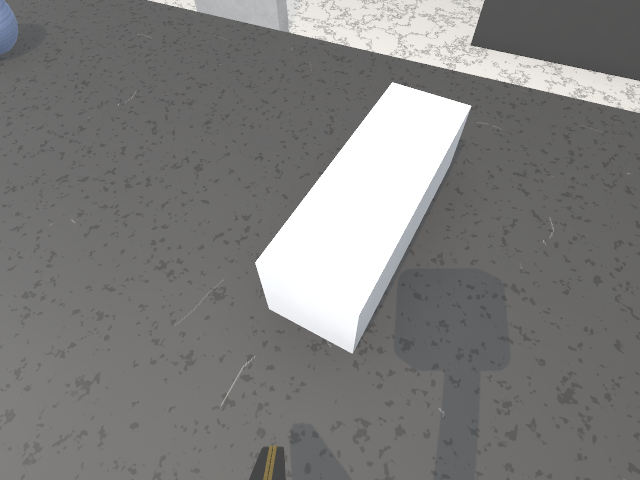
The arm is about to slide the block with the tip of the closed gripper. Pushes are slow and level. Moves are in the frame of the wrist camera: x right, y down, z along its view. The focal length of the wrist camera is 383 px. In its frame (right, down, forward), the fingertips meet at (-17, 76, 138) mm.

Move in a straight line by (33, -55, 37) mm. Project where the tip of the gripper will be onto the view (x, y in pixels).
(355, 287)

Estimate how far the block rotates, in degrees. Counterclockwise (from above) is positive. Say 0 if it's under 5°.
0

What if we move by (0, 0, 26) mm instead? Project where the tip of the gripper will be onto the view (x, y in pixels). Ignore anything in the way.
(281, 418)

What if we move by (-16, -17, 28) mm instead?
(245, 375)
